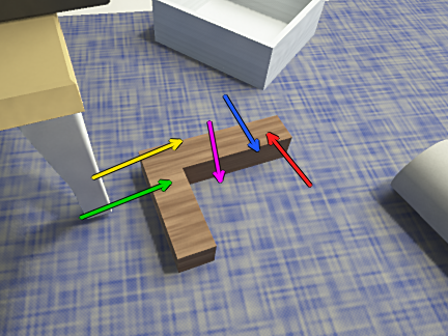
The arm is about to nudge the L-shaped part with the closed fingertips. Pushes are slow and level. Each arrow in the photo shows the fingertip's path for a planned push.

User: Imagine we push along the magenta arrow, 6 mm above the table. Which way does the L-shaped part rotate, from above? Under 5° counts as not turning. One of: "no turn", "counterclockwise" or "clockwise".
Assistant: clockwise

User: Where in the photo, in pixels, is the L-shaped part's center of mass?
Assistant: (204, 175)

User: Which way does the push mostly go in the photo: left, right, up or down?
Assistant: down

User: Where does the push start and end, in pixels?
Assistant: From (209, 122) to (220, 180)
